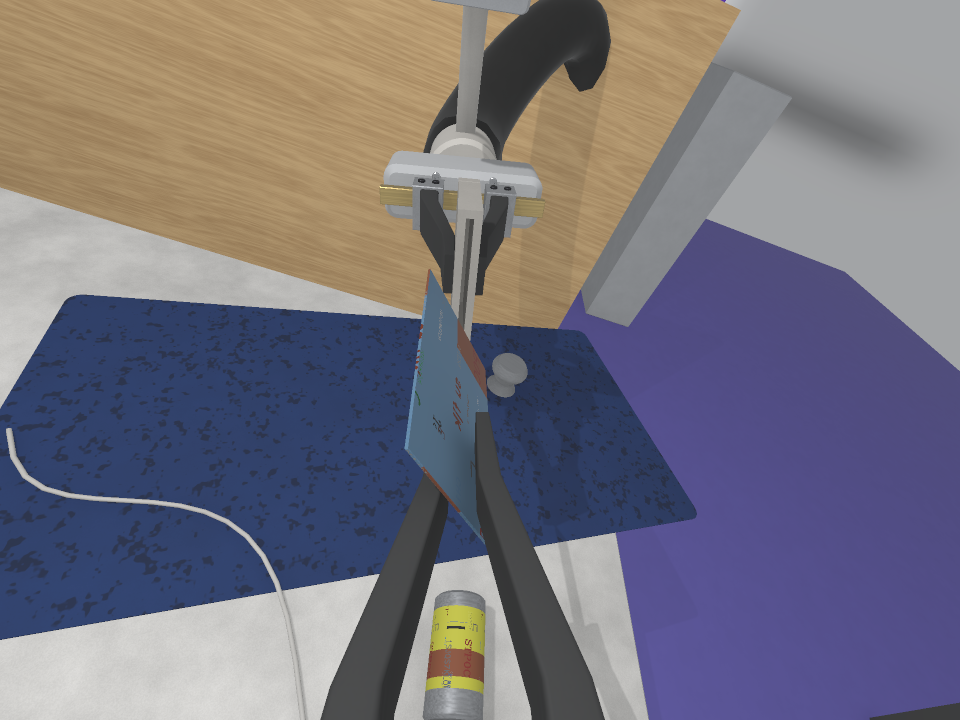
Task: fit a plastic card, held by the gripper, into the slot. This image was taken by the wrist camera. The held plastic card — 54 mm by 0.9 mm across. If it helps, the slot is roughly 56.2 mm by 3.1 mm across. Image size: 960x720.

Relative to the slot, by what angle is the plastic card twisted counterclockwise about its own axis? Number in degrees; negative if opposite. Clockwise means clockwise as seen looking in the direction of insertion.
29

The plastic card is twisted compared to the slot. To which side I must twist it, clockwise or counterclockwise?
Clockwise

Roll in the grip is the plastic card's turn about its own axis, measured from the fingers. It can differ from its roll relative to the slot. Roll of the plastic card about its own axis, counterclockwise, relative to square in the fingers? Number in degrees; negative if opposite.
24

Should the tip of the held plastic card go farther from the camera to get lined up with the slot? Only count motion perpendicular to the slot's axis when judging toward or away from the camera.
no

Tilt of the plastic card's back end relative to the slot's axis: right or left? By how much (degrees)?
0 degrees

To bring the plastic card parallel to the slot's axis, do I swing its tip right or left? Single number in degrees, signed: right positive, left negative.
0

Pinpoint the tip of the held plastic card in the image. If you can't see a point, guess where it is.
(459, 323)

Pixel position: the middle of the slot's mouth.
(464, 286)

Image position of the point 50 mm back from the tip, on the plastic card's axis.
(458, 410)

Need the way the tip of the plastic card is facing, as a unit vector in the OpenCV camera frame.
[-0.04, -0.62, 0.78]

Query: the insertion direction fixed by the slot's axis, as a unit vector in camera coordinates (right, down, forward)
[-0.04, -0.62, 0.78]

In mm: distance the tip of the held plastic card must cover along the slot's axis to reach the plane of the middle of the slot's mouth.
9.1 mm

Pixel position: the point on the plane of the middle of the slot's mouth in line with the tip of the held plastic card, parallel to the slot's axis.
(459, 311)

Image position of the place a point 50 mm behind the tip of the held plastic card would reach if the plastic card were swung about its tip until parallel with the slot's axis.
(458, 410)
